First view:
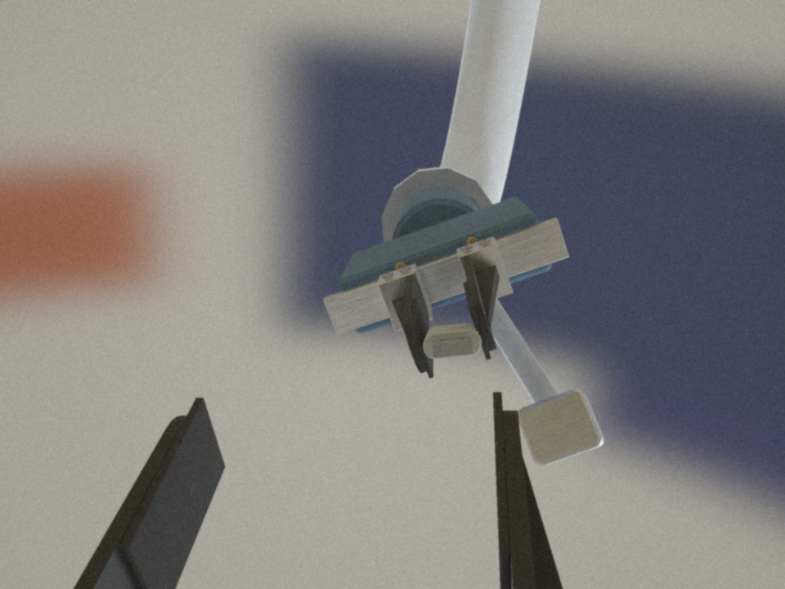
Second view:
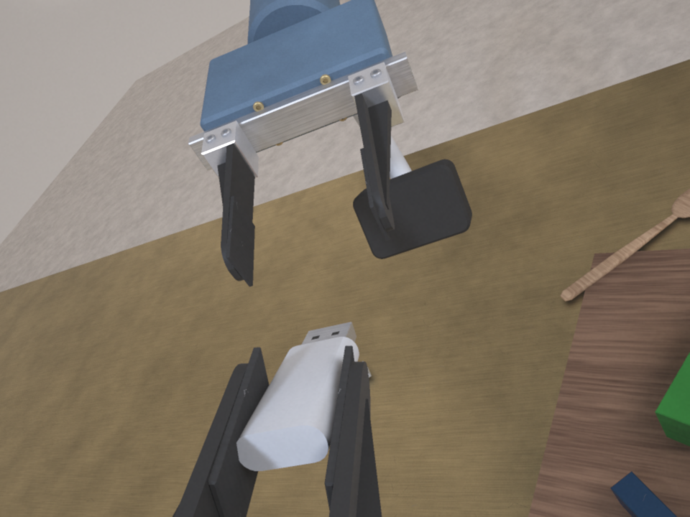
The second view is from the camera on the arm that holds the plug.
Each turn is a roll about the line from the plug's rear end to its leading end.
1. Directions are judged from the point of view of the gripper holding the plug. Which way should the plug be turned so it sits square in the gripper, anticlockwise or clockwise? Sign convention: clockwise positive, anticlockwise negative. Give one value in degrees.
13
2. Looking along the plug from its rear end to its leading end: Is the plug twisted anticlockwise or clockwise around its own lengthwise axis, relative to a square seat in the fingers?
anticlockwise
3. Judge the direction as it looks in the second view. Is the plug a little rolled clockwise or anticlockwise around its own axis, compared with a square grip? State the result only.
anticlockwise
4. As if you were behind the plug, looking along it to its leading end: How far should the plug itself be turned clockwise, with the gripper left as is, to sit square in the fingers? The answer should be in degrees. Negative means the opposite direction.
13
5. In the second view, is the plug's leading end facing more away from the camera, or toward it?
away
